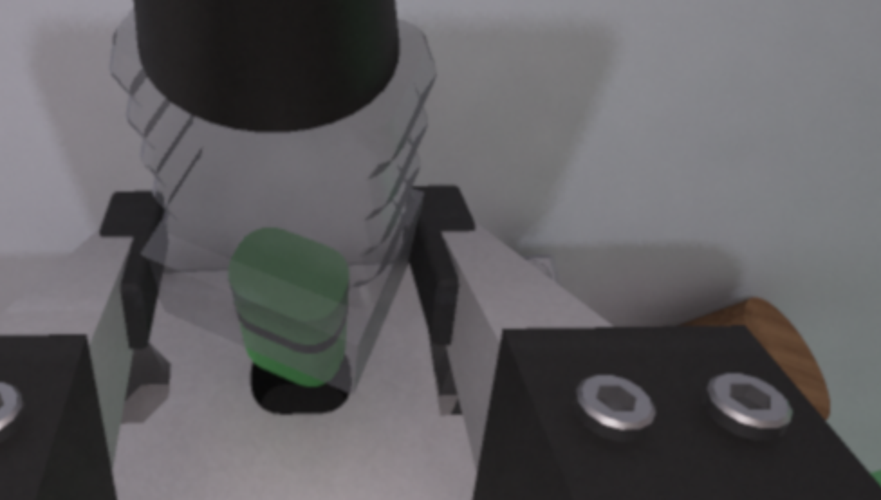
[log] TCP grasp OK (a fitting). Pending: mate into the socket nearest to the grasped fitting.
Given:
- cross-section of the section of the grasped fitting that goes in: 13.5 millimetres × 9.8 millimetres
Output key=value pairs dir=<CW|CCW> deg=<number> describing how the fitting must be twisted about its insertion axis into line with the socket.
dir=CCW deg=26
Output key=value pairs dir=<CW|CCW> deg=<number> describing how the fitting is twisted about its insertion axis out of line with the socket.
dir=CW deg=26
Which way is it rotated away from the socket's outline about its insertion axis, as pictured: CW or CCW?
CW
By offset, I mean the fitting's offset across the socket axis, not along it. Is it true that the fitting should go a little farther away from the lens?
No
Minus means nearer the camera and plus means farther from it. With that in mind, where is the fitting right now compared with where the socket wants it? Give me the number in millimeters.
+1.8 mm
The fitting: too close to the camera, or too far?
Too far
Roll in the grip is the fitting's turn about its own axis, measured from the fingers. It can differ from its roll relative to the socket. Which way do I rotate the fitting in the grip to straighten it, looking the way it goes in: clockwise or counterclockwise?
counterclockwise
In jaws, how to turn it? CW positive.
-26°
